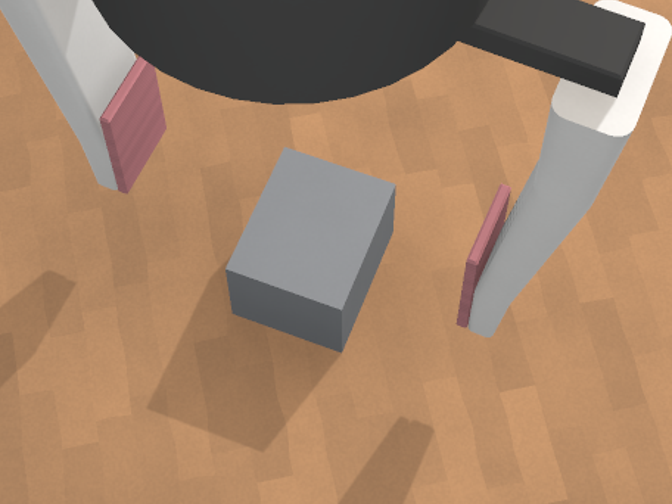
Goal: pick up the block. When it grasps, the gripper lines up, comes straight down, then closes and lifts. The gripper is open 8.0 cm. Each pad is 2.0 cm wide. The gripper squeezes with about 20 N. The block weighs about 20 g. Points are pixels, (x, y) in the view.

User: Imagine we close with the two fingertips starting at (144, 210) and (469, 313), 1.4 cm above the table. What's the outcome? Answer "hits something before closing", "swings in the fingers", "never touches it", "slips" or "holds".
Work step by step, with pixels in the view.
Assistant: Way in: clear.
The fingers overlap it by 1.0 cm from their tips.
Width at the pads: 2.7 cm
Once gripped, the pads press on it head-on.
Weight: about 20 g
Center of mass: (313, 249), 0.4 cm horizontally from the middle of where it's gripped
The pads can hold that.
Answer: holds
